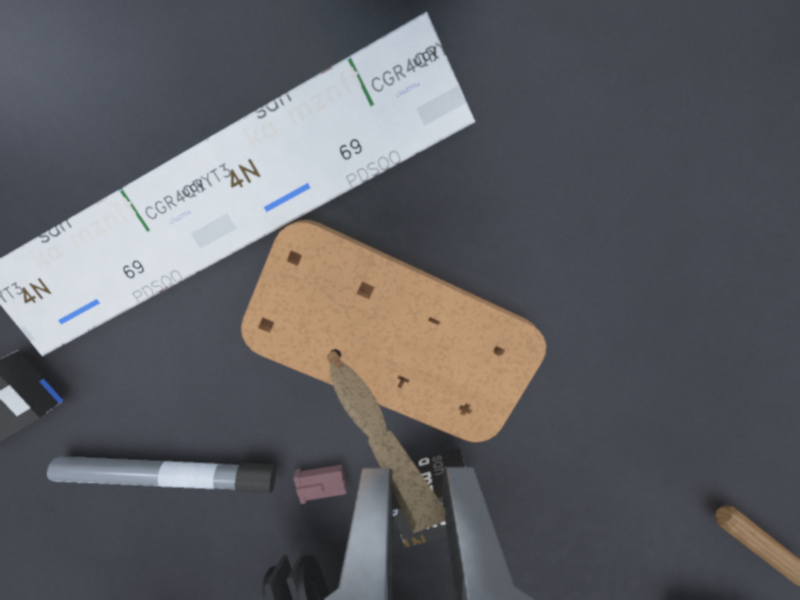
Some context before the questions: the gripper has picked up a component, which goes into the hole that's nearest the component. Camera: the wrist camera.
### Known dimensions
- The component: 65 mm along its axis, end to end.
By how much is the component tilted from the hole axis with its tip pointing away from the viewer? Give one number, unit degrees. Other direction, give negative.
-8

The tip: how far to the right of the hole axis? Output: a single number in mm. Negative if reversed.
-1.1

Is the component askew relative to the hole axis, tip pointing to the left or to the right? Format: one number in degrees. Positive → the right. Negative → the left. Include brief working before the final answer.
Tip at (331, 355)
50 mm back along its center line: (401, 472)
If it were straight, that would be at (304, 443)
The difference has a component of 104.8 px to the right
At about 4.14 px/mm, that's 104.8 / 4.14 = 25.3 mm
Its rear end leans asin(25.3 / 50) = 30° that way, so its tip points to the left
Answer: -30

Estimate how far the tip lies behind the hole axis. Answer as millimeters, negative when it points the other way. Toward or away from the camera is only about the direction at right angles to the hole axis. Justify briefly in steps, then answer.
Tip at (331, 355), hole at (335, 354)
Gap along the axis ≈ 9.7 mm
Pushed straight in, it lands at (335, 344)
Its miss has a component of 9.7 px toward the viewer
Scale that way ≈ 2.61 px/mm
Offset = 9.7 / 2.61 = 3.7 mm
Answer: -3.7

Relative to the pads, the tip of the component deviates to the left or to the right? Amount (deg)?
Left, 27°

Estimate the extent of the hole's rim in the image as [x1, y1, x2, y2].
[329, 349, 340, 359]

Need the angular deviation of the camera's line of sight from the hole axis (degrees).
24°

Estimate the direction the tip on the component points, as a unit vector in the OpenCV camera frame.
[-0.46, -0.50, 0.73]

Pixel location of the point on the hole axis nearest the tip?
(332, 366)
